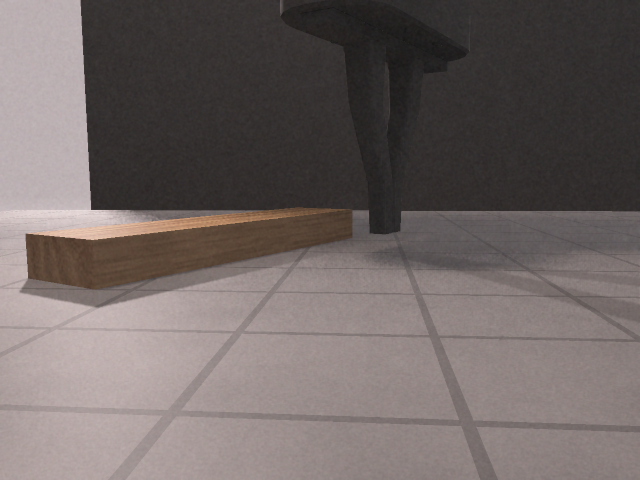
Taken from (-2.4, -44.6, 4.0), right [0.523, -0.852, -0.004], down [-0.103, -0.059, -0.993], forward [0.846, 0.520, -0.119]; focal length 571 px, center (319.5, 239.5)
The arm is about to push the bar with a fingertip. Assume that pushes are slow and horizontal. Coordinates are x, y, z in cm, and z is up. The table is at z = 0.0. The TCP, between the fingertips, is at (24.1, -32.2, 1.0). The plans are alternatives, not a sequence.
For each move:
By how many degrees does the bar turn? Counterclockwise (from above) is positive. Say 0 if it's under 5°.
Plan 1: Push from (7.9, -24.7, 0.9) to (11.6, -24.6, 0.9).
0
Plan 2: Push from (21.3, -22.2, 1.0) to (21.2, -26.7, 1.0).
-19
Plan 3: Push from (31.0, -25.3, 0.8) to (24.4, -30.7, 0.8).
-24
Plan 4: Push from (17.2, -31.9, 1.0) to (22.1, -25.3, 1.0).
16
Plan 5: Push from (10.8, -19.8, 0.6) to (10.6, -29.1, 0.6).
27
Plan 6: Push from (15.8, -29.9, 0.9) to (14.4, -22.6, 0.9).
-31
